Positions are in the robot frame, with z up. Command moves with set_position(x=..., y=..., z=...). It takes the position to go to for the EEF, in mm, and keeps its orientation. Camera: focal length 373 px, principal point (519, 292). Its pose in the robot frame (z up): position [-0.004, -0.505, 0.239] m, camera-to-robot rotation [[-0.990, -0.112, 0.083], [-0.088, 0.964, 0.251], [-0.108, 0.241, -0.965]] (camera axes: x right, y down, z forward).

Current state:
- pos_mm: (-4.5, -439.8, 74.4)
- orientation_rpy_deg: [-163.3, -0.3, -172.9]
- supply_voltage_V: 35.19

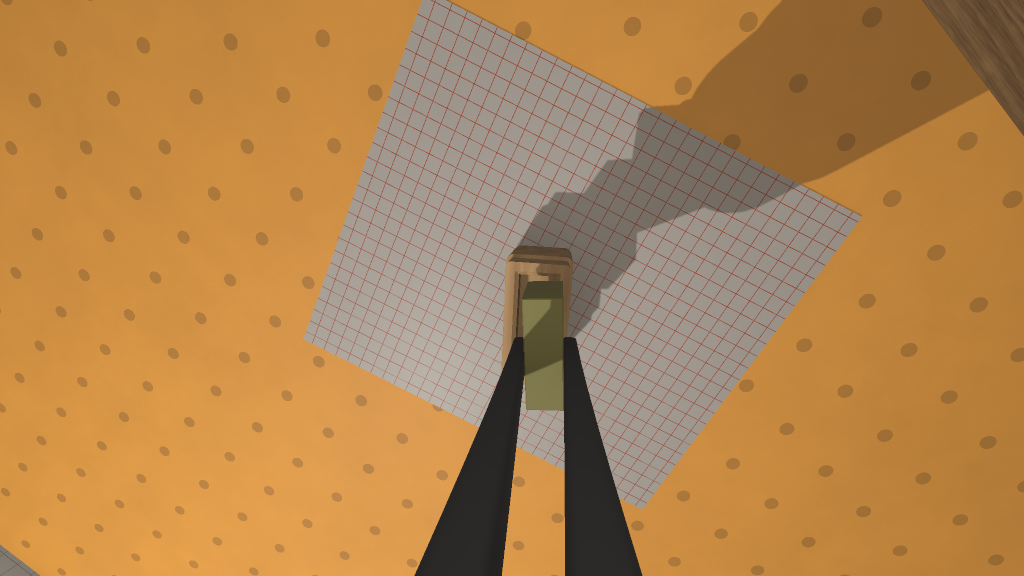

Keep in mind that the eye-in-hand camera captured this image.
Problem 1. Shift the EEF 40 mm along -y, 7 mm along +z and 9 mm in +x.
set_position(x=4.5, y=-479.8, z=81.4)

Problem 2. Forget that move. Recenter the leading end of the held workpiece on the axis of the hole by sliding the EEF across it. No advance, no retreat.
set_position(x=2.2, y=-438.8, z=74.4)
